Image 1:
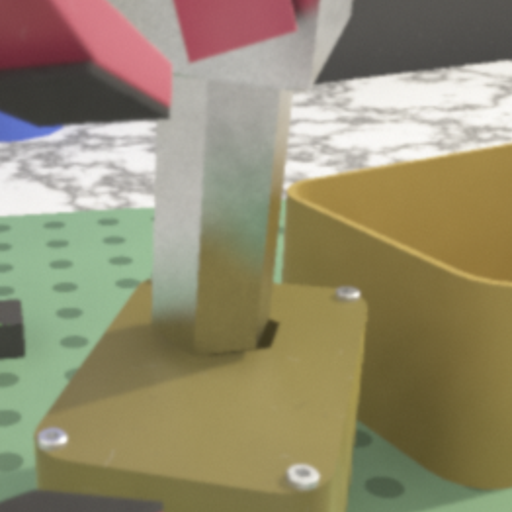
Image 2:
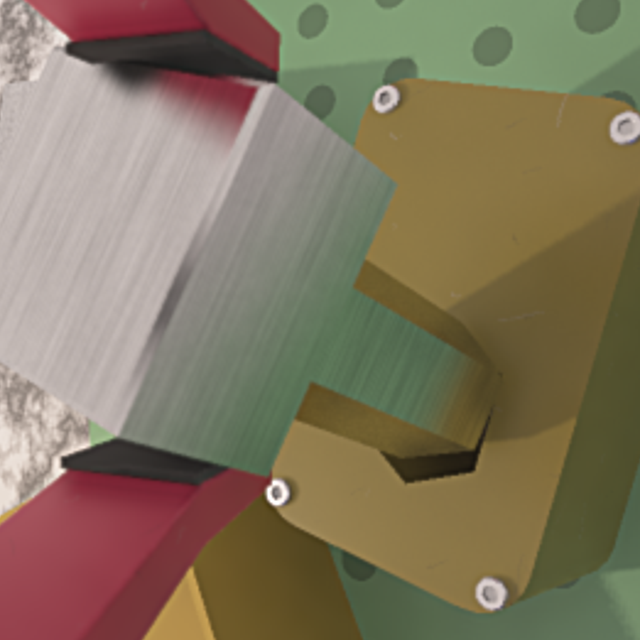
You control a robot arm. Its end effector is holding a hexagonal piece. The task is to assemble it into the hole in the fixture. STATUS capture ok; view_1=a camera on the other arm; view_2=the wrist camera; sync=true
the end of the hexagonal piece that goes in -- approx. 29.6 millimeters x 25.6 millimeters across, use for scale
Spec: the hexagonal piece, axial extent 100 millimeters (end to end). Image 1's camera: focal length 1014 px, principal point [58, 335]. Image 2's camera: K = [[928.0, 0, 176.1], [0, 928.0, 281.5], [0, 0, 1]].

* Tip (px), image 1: [210, 321]
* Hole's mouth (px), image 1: [223, 329]
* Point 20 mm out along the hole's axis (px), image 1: [225, 254]
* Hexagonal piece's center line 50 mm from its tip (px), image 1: [223, 131]
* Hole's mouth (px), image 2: [425, 414]
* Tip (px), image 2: [431, 390]
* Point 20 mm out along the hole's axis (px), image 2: [379, 412]
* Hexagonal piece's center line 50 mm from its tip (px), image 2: [297, 322]
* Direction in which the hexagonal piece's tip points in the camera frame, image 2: [0.63, 0.30, 0.72]
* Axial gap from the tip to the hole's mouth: 0.005 m
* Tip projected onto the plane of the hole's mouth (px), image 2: [441, 390]
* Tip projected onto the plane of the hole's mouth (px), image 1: [210, 338]

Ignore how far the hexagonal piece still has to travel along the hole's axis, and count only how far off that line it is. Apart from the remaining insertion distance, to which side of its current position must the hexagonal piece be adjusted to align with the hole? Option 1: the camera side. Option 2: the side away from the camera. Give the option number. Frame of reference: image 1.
2

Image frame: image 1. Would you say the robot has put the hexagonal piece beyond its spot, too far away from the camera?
No

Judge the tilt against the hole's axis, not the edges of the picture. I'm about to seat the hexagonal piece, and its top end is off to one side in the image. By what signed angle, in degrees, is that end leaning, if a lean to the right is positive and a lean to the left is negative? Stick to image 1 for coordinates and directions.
2°

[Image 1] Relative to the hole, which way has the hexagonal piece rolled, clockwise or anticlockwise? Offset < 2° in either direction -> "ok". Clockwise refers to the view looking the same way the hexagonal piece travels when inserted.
Clockwise

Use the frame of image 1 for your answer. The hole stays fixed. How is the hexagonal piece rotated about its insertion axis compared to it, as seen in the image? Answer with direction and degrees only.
clockwise 4 degrees

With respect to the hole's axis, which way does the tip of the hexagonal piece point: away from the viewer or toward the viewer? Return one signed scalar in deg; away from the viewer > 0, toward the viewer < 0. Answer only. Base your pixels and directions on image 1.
11

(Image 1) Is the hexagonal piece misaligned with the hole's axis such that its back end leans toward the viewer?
Yes

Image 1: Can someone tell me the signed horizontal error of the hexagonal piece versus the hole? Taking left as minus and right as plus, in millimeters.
-3 mm

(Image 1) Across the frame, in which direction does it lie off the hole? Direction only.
left

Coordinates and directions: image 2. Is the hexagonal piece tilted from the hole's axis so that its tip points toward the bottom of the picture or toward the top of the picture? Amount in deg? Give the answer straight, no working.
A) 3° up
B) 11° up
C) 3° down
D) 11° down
D

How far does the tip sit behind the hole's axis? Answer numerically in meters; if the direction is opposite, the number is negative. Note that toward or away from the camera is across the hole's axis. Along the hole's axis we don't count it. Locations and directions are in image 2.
-0.003

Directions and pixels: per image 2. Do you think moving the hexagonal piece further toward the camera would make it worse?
Yes

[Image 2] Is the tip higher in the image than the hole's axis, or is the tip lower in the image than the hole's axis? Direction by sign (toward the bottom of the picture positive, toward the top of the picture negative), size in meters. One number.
-0.005

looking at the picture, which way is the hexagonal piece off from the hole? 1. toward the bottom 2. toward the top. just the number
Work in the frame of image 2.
2
